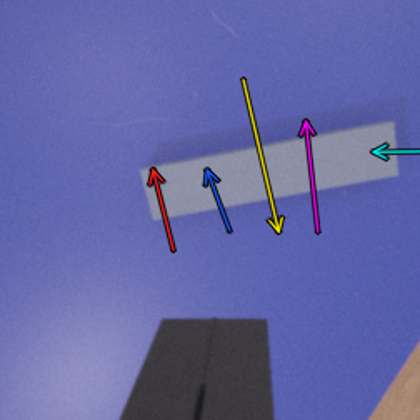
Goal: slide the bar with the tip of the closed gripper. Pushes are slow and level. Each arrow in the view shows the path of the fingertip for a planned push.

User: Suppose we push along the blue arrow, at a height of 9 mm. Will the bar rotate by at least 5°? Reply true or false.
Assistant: true
